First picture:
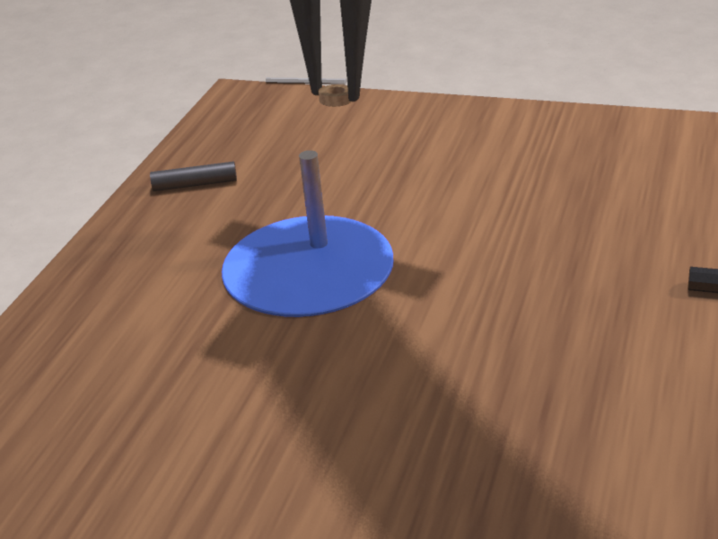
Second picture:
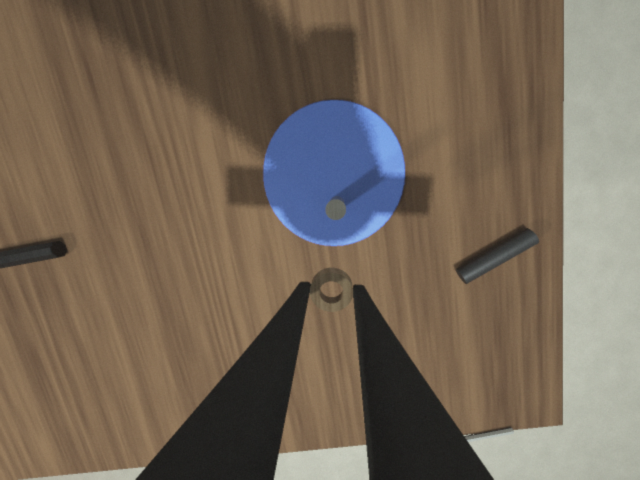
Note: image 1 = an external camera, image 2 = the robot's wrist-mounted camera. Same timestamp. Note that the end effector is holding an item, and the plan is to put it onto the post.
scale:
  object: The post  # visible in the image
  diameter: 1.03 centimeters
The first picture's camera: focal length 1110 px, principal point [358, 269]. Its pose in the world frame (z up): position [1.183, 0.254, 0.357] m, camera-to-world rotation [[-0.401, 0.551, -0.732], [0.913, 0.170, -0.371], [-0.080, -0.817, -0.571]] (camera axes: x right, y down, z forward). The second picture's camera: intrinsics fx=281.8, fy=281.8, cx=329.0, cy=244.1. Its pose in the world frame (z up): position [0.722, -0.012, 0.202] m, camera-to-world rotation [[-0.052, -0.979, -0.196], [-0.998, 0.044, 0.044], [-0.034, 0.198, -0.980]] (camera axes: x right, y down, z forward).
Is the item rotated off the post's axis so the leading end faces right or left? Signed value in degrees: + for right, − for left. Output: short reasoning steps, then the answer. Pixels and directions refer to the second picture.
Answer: Leading end at [331, 286]
10 mm back along its center line: [331, 296]
If it were straight, that would be at [331, 294]
The difference has a component of 0.1 px right
At about 2.35 px/mm, that's 0.1 / 2.35 = 0.0 mm
Its tail end leans asin(0.0 / 10) = 0° that way
=> 0
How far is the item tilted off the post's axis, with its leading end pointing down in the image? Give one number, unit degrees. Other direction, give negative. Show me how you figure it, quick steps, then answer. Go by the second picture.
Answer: Leading end at [331, 286]
10 mm back along its center line: [331, 296]
If it were straight, that would be at [331, 294]
The difference has a component of 2.1 px down in the image
At about 2.22 px/mm, that's 2.1 / 2.22 = 0.9 mm
Its tail end leans asin(0.9 / 10) = 5° that way, so its leading end points up in the image
=> -5
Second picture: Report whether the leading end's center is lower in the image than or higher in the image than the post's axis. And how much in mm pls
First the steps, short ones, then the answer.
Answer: Leading end at [331, 286], post at [335, 209]
Gap along the axis ≈ 17.0 mm
Pushed straight on, it lands at [332, 275]
Its miss has a component of 65.5 px down in the image
Scale that way ≈ 1.93 px/mm
Offset = 65.5 / 1.93 = 33.9 mm
=> Lower, 33.9 mm
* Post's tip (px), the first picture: [308, 154]
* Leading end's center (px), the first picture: [336, 100]
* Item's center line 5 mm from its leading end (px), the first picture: [335, 92]
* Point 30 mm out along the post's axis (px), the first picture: [302, 105]
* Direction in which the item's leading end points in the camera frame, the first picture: [0.04, 0.87, 0.50]
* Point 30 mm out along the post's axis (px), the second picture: [334, 215]
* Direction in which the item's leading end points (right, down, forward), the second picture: [0.03, -0.29, 0.96]
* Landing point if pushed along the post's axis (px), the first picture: [338, 127]
